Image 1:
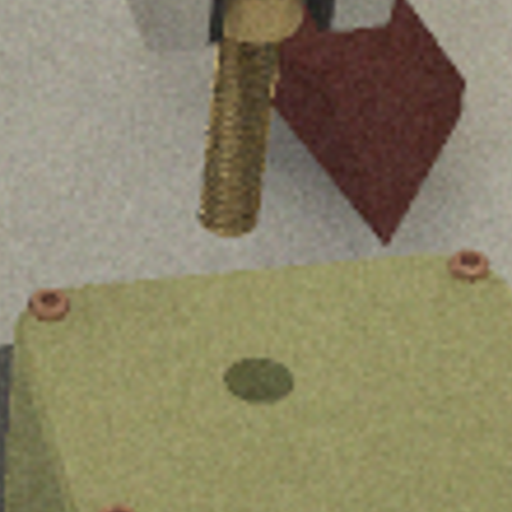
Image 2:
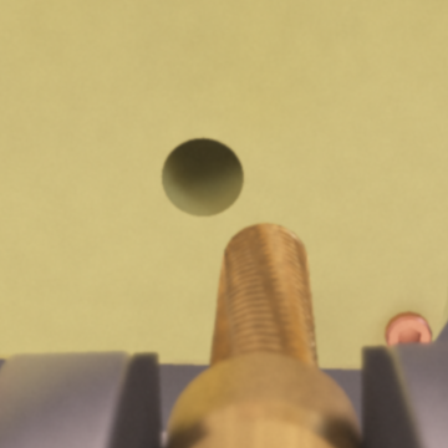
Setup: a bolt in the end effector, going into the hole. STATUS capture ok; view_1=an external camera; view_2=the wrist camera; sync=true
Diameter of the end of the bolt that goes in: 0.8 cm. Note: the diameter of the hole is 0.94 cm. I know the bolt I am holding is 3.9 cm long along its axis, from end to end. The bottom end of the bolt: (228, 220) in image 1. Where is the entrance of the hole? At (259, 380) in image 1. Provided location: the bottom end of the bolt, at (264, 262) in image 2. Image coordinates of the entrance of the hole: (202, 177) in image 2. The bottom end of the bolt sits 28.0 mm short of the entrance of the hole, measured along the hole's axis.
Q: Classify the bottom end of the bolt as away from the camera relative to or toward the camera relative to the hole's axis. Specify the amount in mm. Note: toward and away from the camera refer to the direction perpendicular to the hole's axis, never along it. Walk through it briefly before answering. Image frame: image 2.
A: Image 2: leading end at (264, 262), hole at (202, 177)
Image 1: leading end at (228, 220), hole at (259, 380)
Let g be the gap along the axis, d the offset away from image 2's camera, and s the offset to the right in image 2
s ≈ 6.6 mm
In image 2 it looks 6.9 mm out along the axis: 0.29 g + 0.95 d - 0.08 s = 6.9
In image 1 it looks 19.8 mm out along the axis: 0.77 g + 0.61 d - 0.18 s = 19.8
Solving: g = 27.8 mm, d = -0.7 mm
Answer: toward, 0.7 mm
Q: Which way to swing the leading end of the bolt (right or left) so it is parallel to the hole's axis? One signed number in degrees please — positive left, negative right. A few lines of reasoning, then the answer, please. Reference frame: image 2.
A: Leading end at (264, 262)
30 mm back along its center line: (263, 426)
If it were straight, that would be at (272, 426)
The difference has a component of 8.6 px left
At about 15.26 px/mm, that's 8.6 / 15.26 = 0.6 mm
Its back end leans asin(0.6 / 30) = 1° that way, so its leading end points right
Answer: 1
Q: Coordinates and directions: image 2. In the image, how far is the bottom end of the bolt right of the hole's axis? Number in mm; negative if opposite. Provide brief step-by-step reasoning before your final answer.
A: Leading end at (264, 262), hole at (202, 177)
Gap along the axis ≈ 28.0 mm
Pushed straight in, it lands at (260, 173)
Its miss has a component of 58.0 px right
Scale that way ≈ 8.8 px/mm
Offset = 58.0 / 8.8 = 6.6 mm
Answer: 6.6
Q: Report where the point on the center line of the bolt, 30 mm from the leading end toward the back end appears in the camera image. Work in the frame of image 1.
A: (250, 26)
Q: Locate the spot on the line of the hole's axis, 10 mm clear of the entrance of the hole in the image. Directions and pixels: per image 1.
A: (265, 321)
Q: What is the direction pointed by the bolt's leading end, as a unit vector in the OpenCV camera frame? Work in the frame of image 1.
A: [-0.06, 0.66, 0.75]
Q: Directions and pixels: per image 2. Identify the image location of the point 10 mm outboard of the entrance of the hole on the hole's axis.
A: (199, 205)
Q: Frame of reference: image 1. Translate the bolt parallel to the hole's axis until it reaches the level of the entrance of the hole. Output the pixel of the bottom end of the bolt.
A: (212, 388)
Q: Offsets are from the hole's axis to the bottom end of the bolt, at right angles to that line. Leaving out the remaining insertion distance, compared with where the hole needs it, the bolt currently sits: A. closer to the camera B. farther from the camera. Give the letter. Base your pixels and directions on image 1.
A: A
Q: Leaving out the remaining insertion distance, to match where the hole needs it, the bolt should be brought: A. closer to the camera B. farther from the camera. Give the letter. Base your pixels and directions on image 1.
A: B
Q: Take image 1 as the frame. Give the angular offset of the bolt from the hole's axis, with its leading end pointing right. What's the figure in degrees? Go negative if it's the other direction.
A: -1
